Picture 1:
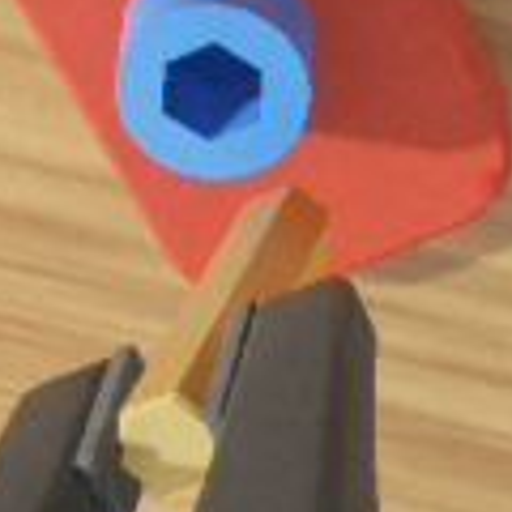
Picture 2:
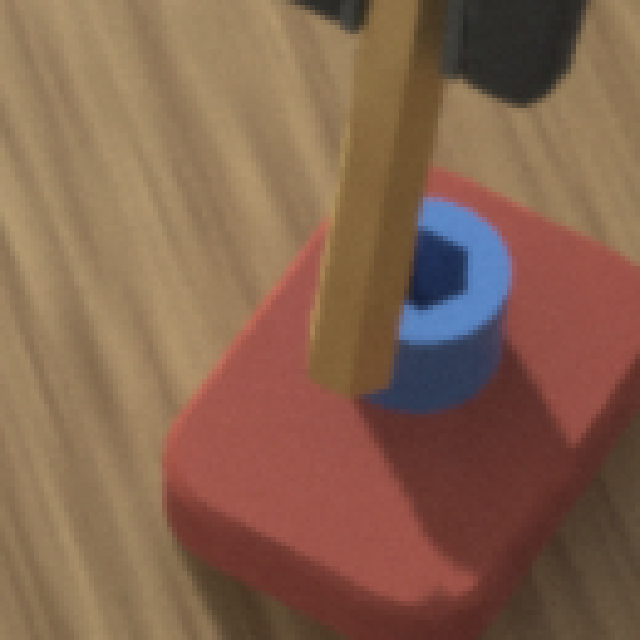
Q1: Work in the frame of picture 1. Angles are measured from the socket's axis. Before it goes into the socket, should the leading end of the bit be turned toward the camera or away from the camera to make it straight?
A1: toward
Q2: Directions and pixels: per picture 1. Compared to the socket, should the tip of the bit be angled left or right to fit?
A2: Left.
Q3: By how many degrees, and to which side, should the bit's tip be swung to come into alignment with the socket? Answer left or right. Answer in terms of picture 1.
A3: 8 degrees, left
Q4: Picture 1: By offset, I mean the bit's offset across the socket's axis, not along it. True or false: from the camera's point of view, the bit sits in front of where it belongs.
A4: False
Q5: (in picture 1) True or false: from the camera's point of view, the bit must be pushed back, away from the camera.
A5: False
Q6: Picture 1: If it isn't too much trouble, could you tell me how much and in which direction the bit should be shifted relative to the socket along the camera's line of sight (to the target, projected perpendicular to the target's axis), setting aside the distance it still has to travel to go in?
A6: 9.6 mm toward the camera
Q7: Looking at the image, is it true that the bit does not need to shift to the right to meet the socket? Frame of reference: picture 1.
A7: Yes
